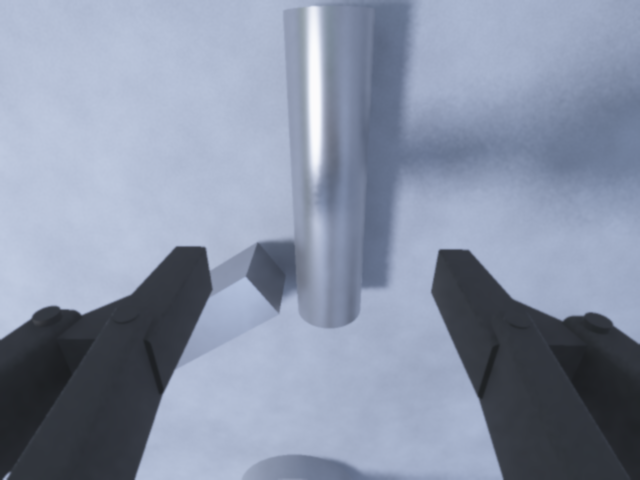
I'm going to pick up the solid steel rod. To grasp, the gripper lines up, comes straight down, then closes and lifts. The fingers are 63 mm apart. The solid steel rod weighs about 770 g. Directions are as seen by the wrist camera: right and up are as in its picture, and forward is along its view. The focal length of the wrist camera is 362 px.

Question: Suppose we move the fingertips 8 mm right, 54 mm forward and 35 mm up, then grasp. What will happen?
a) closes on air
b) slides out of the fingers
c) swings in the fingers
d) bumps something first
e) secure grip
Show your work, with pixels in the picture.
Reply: Open fingertips: (265, 176) and (412, 178)
Their height above the table: 12 mm
Way in: clear.
The fingers overlap it by 20 mm from their tips.
Width at the pads: 31 mm
Once gripped, the pads press on it head-on.
Weight: about 770 g
Center of mass: (329, 187), 3 mm horizontally from the middle of where it's gripped
The pads can hold that.
Answer: e

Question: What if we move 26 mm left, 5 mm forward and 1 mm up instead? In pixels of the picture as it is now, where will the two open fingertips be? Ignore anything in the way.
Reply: (125, 264) and (338, 267)

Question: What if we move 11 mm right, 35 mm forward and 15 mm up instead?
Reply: (268, 221) and (435, 223)

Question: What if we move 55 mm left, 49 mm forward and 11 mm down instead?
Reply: (113, 285) and (264, 287)
